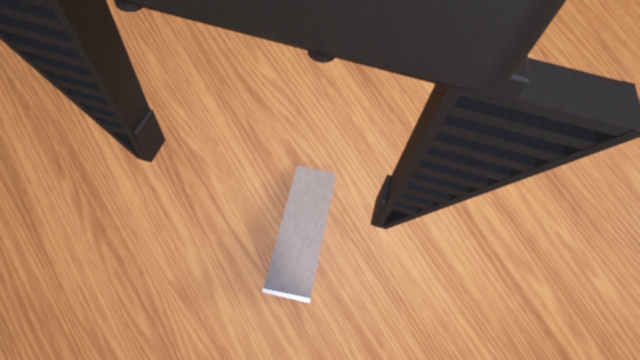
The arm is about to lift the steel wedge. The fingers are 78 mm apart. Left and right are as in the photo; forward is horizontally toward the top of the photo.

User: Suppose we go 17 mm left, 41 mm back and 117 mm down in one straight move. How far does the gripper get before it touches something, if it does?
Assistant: All the way
